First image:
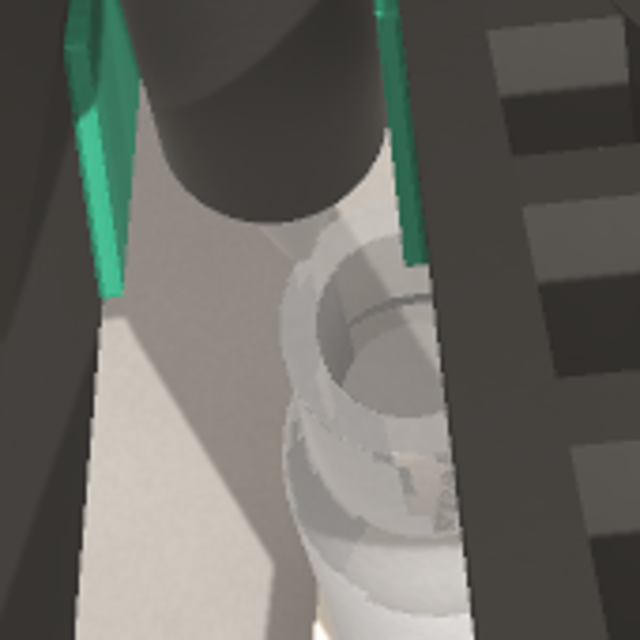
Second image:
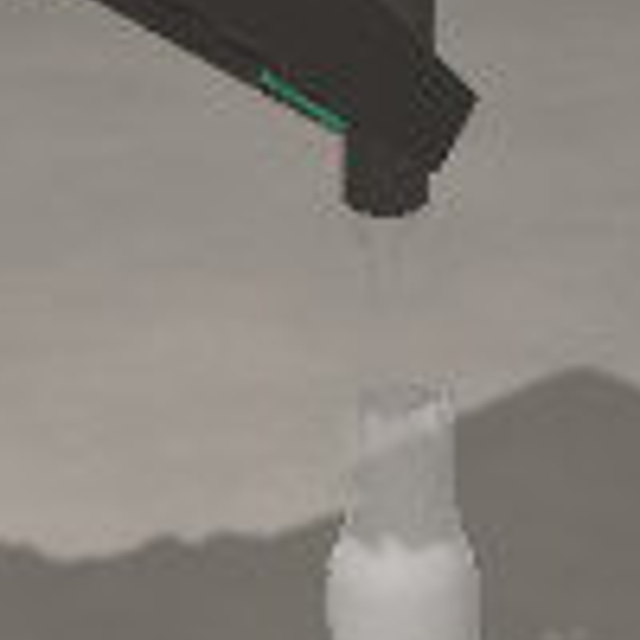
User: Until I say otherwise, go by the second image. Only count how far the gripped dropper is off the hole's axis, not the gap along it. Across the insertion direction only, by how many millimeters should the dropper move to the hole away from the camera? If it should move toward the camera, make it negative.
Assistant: -5.6 mm
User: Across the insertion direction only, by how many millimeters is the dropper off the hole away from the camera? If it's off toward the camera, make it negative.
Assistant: +5.6 mm
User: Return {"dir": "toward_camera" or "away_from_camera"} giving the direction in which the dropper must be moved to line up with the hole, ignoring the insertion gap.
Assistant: {"dir": "toward_camera"}
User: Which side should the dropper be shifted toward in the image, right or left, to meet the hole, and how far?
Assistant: Right, 2.0 mm
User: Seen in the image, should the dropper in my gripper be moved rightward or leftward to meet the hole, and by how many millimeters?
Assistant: Rightward, 2.0 mm
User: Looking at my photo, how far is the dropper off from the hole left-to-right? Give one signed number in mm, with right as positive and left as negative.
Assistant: -2.0 mm
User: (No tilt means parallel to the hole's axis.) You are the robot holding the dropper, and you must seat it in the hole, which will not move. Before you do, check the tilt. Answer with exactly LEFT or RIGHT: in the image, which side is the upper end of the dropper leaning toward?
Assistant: RIGHT
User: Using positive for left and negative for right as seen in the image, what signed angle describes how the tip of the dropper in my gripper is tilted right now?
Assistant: 3°
